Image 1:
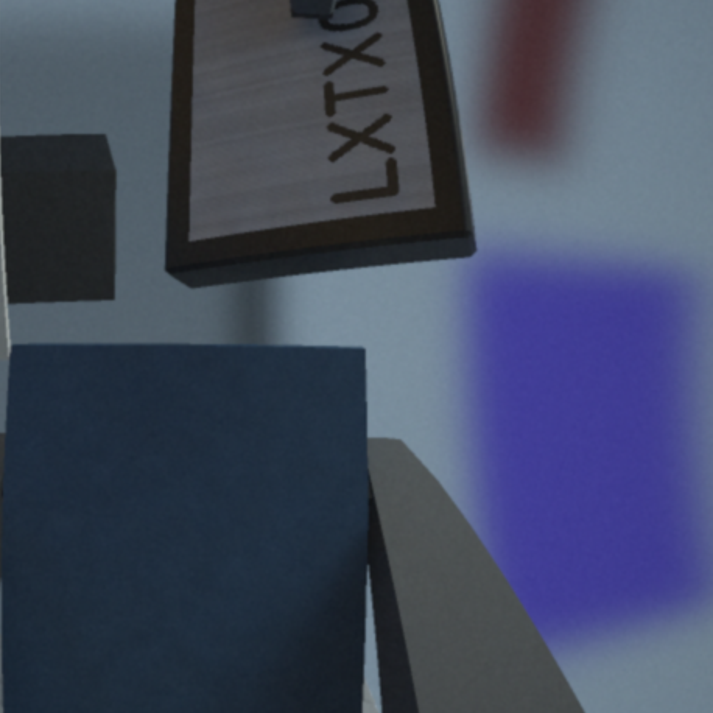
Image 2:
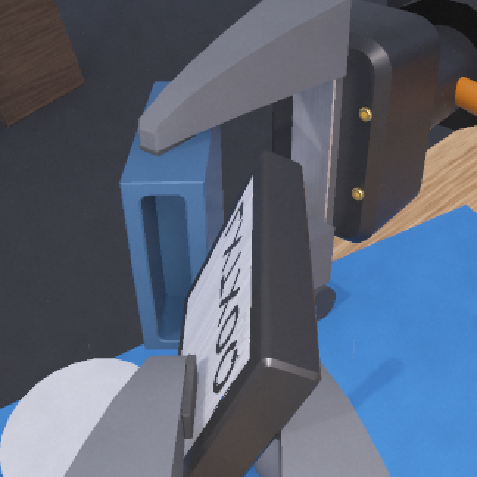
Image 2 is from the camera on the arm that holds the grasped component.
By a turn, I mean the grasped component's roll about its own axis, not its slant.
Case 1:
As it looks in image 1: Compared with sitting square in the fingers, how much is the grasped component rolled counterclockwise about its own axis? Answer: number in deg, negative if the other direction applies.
25
